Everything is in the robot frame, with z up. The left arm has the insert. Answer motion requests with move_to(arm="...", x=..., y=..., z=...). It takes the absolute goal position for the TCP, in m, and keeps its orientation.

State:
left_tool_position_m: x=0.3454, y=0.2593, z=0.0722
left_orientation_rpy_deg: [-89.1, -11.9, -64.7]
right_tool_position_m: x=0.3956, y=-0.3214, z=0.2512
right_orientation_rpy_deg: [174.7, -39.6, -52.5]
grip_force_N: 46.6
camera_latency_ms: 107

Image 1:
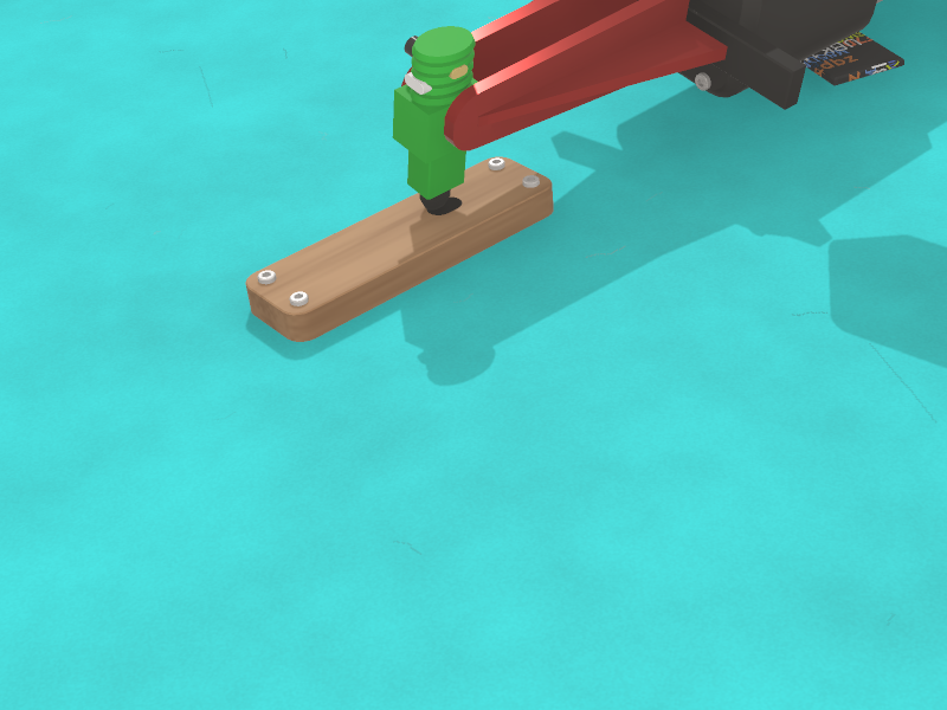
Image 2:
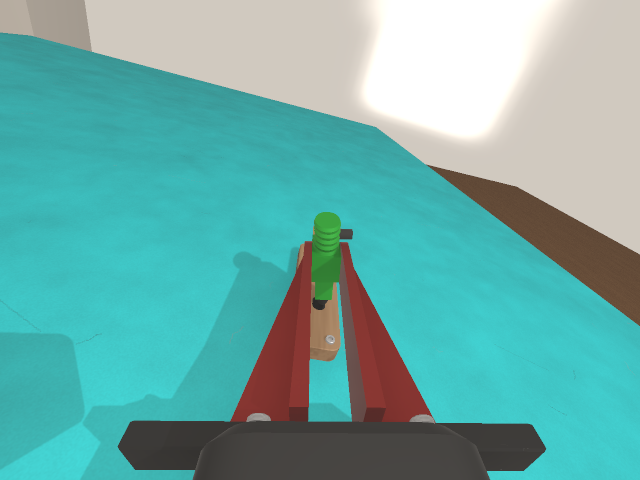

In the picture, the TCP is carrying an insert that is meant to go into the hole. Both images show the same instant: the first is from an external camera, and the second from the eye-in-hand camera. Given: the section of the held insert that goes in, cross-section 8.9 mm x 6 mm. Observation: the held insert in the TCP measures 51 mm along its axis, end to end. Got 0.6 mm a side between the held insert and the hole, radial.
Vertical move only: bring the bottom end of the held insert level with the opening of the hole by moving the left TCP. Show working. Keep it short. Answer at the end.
Now at x=0.3454, y=0.2593, z=0.0722
Move by x=0.0000, y=0.0000, z=-0.0006
x: 0.3454 + 0.0000 = 0.3454
y: 0.2593 + 0.0000 = 0.2593
z: 0.0722 - 0.0006 = 0.0716
Final answer: move_to(arm="left", x=0.3454, y=0.2593, z=0.0716)
